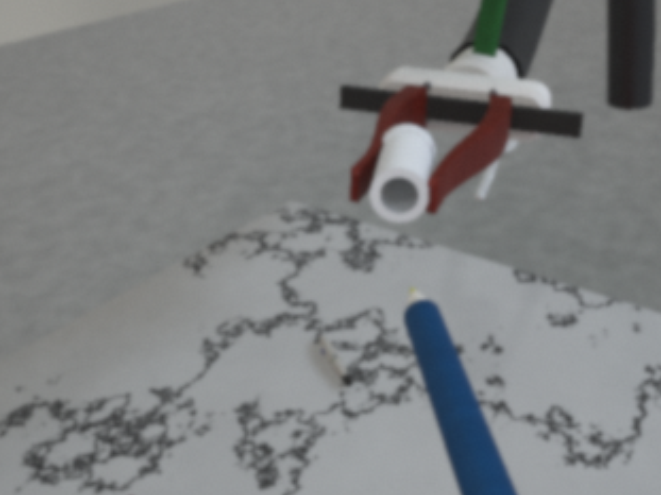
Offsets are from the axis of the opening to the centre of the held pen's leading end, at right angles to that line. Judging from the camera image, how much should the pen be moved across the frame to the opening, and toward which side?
8 mm toward the left
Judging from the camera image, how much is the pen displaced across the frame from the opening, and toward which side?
8 mm toward the right
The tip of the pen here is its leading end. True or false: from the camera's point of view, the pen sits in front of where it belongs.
False
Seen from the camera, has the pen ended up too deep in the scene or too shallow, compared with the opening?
Too deep
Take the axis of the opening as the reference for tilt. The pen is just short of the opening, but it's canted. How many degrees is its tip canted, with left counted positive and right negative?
+13.6°
